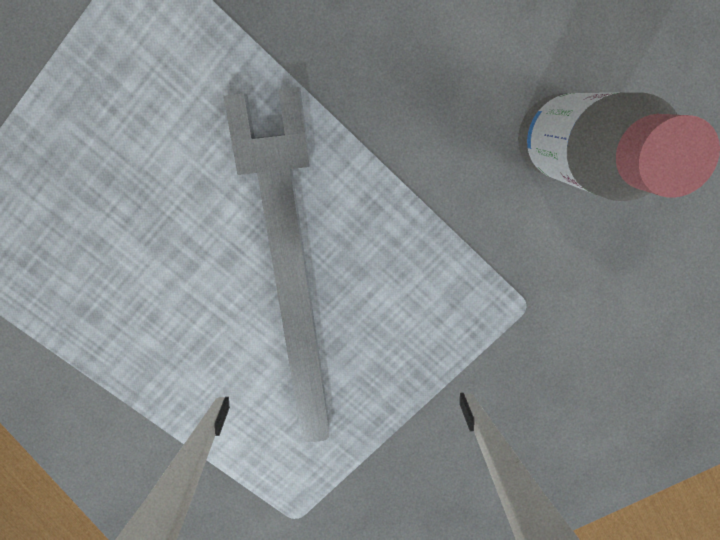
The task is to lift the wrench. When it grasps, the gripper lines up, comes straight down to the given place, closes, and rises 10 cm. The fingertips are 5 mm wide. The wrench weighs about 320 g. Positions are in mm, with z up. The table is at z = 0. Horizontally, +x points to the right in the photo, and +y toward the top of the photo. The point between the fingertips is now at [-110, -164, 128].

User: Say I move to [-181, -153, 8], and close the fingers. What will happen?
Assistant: A finger hits the wrench on the way in.

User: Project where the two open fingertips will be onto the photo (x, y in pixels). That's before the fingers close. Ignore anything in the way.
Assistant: [141, 268] and [287, 267]

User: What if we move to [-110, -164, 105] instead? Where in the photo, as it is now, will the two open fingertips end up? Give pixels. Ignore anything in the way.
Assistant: [241, 369] and [447, 366]

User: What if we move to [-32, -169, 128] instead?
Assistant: [448, 409] and [670, 406]

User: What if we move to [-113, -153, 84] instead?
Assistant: [239, 321] and [430, 319]
